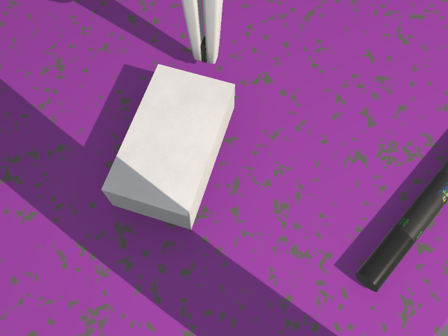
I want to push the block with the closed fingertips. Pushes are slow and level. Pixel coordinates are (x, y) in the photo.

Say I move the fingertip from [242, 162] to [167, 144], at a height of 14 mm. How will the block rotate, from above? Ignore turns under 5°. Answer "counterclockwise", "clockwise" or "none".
none

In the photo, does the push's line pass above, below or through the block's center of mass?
Through it

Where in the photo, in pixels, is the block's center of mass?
[174, 144]
